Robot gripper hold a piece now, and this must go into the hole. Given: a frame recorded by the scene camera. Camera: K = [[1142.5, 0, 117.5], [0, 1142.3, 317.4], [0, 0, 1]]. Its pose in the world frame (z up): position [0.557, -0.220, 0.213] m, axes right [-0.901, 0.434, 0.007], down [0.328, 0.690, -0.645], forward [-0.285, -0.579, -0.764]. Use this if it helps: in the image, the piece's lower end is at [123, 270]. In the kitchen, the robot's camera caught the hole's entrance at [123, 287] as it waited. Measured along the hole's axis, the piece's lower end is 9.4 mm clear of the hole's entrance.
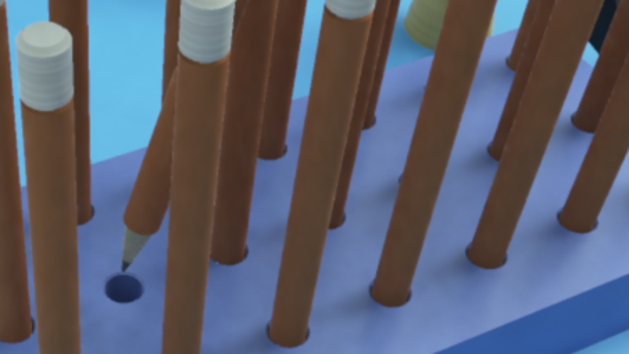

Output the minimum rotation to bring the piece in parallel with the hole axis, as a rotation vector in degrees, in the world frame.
[6, 12, 0]
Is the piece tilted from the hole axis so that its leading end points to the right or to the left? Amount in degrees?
Left, 13.7 deg
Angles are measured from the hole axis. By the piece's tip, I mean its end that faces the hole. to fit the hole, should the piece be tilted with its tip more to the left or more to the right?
right
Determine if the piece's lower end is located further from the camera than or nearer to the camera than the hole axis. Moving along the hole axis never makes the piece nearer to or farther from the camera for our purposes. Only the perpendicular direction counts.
Nearer
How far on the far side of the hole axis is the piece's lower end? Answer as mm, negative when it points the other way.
-4
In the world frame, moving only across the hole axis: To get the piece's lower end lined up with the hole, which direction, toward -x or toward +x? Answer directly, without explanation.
-x
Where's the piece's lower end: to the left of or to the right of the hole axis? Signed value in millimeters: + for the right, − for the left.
0
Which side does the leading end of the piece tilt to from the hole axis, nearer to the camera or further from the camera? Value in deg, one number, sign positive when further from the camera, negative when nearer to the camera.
-0.6
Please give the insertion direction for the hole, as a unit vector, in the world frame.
[0.00, 0.00, -1.00]
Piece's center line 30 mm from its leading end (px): [161, 167]
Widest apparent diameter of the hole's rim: 38 px
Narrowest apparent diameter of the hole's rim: 28 px
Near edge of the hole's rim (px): [123, 301]
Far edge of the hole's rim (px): [123, 273]
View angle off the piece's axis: 44.8 deg
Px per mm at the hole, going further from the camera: 3.4
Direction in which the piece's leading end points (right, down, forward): [-0.24, 0.63, 0.74]
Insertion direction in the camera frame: [-0.01, 0.65, 0.76]
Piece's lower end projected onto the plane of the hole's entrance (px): [122, 299]
